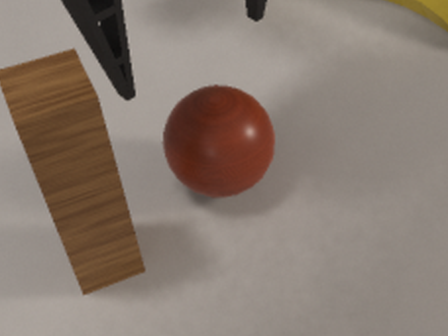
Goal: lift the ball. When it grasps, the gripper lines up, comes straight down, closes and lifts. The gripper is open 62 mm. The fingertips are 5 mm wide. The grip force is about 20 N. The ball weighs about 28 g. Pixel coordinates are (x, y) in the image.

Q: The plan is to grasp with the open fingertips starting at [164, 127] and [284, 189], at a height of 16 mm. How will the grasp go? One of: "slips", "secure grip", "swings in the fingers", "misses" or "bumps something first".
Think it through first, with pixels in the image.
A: Way in: clear.
The fingers overlap it by 29 mm from their tips.
Width at the pads: 44 mm
Once gripped, the pads press on it head-on.
Weight: about 28 g
Center of mass: [219, 141], 2 mm horizontally from the middle of where it's gripped
The pads can hold that.
Answer: secure grip
